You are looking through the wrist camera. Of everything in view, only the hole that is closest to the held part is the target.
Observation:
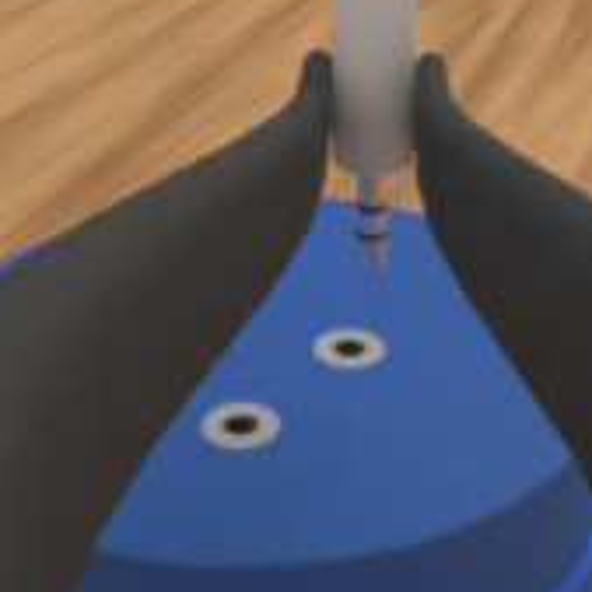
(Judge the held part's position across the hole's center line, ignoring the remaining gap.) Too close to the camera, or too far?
Too close.
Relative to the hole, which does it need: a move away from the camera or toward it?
away
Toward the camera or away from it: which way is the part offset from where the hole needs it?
Toward
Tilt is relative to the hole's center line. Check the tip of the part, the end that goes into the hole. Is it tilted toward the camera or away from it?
Away from it
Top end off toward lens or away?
toward
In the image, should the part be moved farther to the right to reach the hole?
No
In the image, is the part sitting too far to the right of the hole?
Yes
